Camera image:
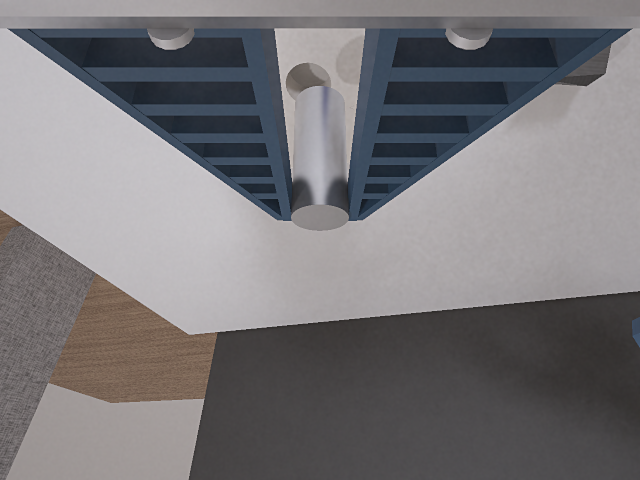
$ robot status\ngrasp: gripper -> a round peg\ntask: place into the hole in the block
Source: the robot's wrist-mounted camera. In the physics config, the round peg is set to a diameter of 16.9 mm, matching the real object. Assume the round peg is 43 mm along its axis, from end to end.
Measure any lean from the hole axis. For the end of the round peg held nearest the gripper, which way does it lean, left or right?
right
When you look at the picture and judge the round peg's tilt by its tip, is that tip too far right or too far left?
The tip is too far left.
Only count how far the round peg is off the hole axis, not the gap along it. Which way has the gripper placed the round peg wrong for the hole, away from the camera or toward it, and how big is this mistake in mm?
Toward the camera, 4.9 mm.
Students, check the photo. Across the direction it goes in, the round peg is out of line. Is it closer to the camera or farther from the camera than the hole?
Closer
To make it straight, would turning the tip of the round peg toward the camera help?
No
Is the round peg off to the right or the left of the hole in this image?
The right
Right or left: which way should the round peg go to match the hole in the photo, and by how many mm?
Left, 4.6 mm
